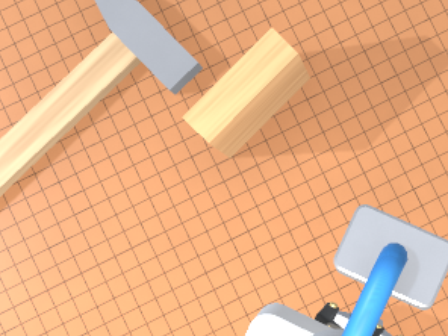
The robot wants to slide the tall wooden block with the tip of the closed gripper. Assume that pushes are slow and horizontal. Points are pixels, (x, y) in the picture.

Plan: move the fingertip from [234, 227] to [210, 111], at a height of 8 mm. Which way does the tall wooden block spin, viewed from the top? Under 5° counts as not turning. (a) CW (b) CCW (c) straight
a
